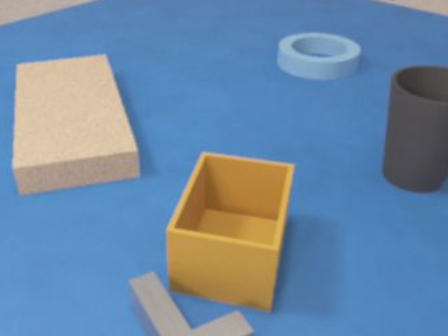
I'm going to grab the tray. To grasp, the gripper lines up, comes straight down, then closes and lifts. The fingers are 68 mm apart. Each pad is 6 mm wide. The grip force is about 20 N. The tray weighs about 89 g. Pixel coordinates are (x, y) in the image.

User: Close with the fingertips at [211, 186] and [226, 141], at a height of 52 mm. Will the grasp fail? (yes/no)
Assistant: no
